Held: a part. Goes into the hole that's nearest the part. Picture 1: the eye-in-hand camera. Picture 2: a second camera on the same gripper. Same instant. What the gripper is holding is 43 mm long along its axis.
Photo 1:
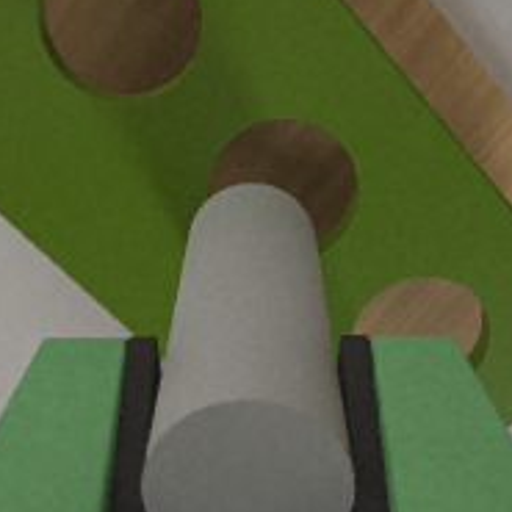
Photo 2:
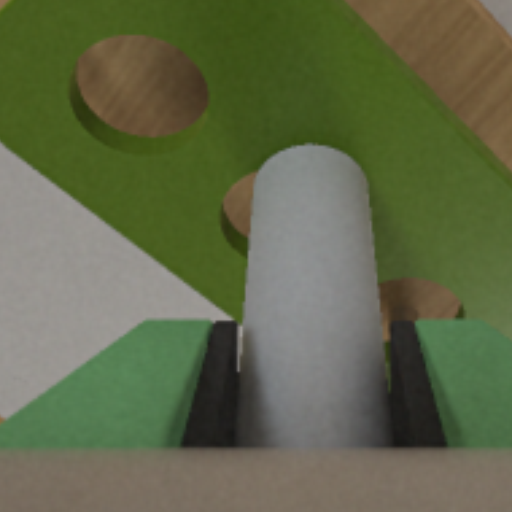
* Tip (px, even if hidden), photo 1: x=252, y=242
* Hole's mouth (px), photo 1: x=283, y=194
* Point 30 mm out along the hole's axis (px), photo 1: x=298, y=327
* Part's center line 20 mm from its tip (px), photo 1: x=250, y=325
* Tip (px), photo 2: x=310, y=186
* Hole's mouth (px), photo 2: x=283, y=219
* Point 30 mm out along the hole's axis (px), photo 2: x=273, y=431
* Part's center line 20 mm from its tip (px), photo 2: x=312, y=314
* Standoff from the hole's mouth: 0.3 mm
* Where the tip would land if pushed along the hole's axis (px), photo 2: x=310, y=185
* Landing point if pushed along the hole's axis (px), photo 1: x=251, y=241
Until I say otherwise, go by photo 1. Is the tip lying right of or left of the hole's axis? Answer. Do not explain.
Left
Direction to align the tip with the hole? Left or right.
Right
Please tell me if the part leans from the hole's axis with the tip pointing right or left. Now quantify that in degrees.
1 deg right
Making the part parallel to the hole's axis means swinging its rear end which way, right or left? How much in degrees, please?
1 deg right
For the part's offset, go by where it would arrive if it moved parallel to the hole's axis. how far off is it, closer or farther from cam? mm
farther, 4.8 mm
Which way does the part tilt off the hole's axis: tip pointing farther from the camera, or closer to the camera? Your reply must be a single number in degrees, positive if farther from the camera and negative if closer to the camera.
1
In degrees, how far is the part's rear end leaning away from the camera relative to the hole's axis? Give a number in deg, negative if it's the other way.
-1
